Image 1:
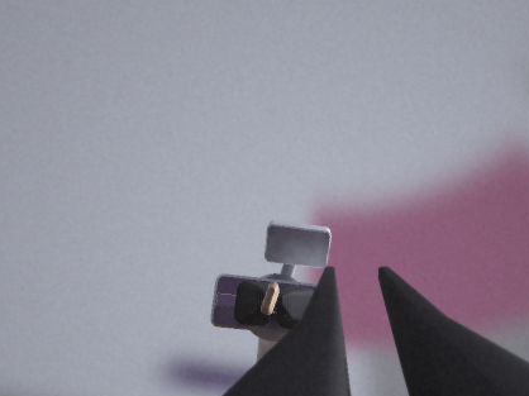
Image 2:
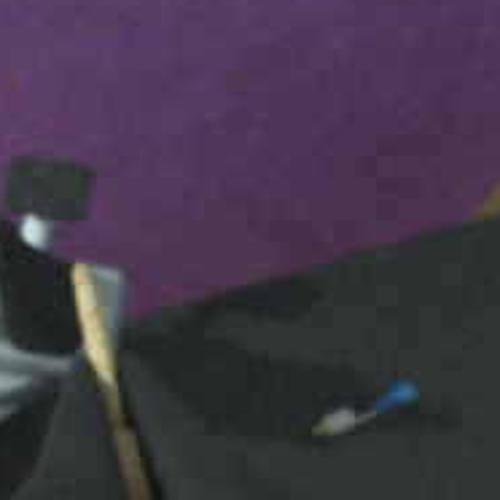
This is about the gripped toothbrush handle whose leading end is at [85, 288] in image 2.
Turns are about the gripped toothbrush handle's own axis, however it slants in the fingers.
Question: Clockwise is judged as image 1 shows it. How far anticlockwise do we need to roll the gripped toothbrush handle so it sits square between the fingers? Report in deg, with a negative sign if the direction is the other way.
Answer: 13
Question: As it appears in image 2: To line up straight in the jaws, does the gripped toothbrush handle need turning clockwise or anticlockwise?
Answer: clockwise
